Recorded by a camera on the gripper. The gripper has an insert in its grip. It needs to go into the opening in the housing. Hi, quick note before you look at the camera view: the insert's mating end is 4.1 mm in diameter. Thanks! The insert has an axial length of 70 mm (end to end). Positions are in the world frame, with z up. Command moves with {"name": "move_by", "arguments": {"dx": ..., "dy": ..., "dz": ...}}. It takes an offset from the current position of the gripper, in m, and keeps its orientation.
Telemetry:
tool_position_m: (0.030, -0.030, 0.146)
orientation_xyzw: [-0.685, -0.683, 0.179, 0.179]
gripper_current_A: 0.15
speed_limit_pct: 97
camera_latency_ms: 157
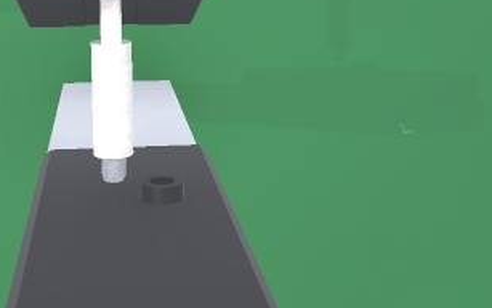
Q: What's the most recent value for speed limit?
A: 97%
